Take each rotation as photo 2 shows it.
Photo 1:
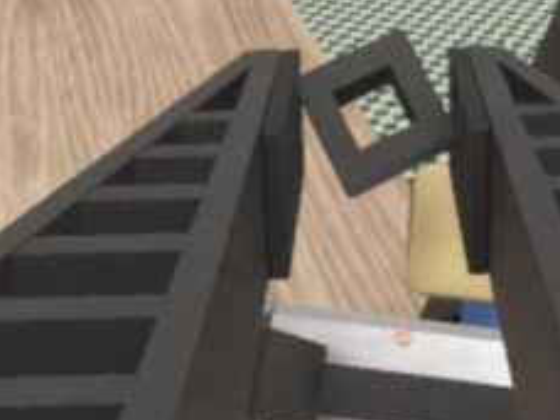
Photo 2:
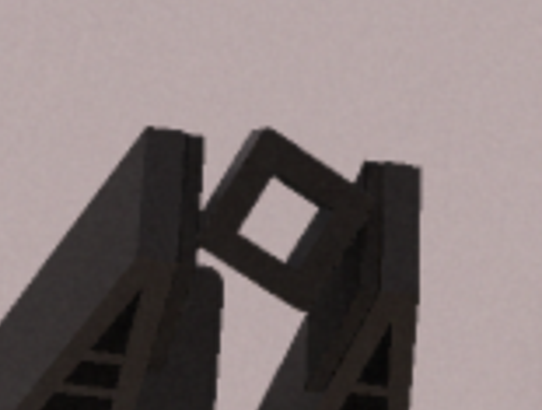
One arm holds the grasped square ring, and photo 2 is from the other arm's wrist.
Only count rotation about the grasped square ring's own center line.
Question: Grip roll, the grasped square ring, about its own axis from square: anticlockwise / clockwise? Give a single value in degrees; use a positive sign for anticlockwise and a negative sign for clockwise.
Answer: -25
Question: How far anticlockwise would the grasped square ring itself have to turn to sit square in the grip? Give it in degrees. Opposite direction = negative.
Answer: 25
